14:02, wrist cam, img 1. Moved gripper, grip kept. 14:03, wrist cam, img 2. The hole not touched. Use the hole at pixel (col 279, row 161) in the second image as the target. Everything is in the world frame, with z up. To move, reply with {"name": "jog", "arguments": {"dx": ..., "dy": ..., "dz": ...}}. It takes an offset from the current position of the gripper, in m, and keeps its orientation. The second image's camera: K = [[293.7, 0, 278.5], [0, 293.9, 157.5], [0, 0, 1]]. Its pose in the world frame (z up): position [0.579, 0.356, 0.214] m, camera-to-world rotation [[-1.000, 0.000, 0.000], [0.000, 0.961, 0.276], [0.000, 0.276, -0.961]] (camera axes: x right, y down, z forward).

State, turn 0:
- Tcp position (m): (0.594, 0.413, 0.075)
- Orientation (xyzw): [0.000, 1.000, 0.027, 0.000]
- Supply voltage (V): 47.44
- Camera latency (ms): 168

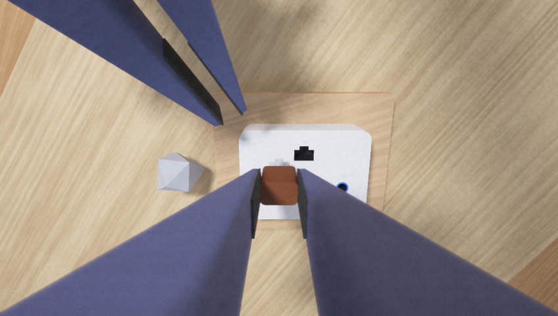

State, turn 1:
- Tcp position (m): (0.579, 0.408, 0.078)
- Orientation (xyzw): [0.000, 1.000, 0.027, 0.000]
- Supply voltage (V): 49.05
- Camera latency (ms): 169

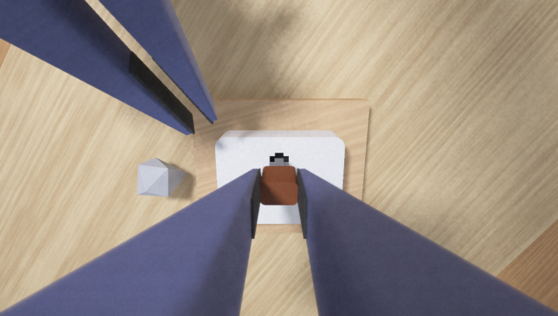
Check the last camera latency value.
169 ms
